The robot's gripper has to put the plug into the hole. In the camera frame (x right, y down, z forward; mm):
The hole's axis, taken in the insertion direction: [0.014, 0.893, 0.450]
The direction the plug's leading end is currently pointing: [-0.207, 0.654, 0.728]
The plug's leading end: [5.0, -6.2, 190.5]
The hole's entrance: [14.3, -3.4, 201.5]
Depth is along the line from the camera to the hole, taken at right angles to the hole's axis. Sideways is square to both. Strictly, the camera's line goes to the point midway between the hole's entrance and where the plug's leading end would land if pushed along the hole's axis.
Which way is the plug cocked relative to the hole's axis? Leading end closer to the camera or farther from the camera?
Farther

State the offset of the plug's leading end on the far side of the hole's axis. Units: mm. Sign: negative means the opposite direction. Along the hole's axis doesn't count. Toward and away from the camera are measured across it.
-9.0

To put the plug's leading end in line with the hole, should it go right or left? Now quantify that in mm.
Right, 8.8 mm

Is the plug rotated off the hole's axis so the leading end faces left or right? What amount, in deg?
Left, 14°
